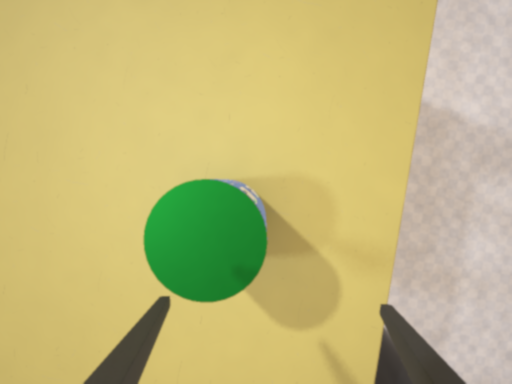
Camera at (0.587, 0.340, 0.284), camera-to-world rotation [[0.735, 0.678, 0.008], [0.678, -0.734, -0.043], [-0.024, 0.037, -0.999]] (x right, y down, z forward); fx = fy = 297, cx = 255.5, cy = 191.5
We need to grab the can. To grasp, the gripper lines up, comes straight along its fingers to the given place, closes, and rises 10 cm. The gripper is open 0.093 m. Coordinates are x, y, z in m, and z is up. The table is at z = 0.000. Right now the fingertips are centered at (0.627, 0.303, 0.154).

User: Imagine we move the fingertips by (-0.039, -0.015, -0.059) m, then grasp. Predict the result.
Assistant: It's held firmly, and lifts cleanly.
